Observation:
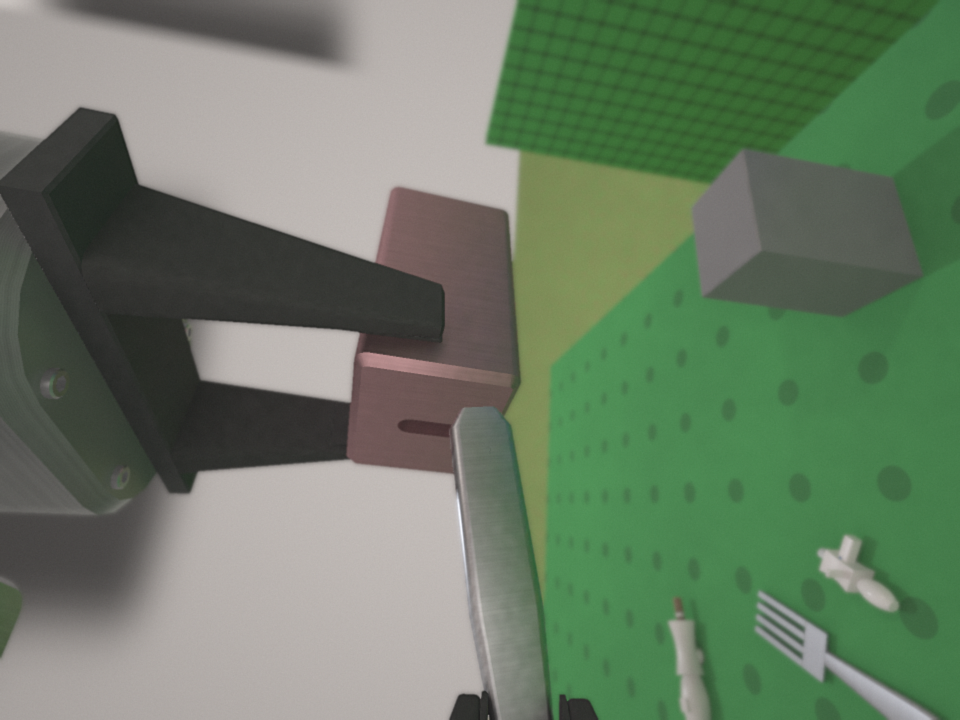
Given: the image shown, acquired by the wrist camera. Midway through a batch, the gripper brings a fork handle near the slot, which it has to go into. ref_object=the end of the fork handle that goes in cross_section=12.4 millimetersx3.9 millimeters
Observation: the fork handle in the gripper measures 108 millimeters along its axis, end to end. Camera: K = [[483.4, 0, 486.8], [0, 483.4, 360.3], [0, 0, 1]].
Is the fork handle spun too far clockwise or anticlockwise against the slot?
anticlockwise
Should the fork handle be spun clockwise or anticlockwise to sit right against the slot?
clockwise
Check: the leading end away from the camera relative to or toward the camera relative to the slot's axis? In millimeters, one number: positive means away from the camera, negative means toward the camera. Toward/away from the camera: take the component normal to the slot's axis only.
-16.3
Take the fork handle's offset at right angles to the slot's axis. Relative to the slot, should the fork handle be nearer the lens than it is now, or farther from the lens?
Farther
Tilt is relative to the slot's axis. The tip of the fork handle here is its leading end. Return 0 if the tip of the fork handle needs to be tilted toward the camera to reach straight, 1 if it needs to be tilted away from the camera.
1
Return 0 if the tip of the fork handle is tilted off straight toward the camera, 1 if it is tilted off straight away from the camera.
0
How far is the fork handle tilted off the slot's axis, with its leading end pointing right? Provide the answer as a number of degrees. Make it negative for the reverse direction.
-8
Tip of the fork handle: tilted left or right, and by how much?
Left by 8°
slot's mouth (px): (428,428)
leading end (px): (478,409)
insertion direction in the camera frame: [-0.01, -0.77, 0.64]
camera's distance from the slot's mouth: 11.2 cm
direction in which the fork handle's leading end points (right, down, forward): [-0.14, -0.86, 0.48]
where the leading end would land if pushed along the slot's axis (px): (478,387)
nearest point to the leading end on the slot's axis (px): (427,449)
